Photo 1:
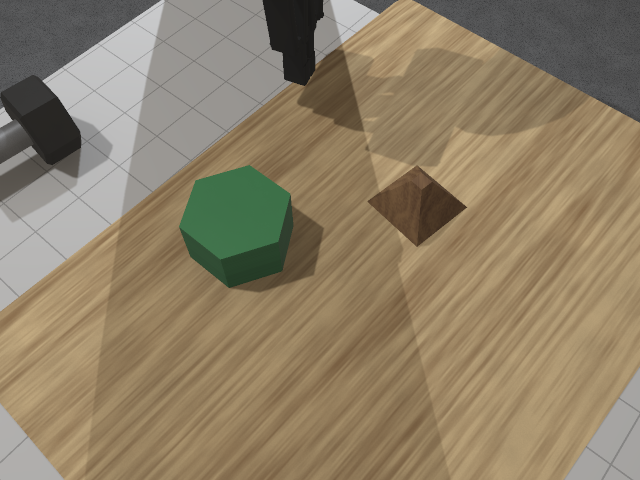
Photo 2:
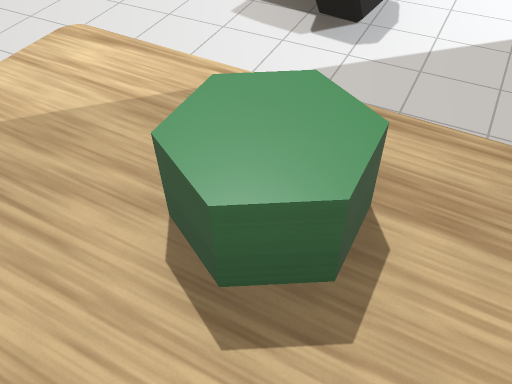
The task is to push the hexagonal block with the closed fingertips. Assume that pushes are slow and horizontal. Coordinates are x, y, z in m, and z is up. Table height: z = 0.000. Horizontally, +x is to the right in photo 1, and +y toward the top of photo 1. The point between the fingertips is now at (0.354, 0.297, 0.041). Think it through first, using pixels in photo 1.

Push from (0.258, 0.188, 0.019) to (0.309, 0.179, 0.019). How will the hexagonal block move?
Center of mass: (239, 226)
Path: (177, 194) to (240, 203)
Looking along the push, its line passes 0.022 m left of the center of mass.
Pushing on the left turns it clockwise.
Answer: It slides, and turns clockwise by about 25° (seen from above).
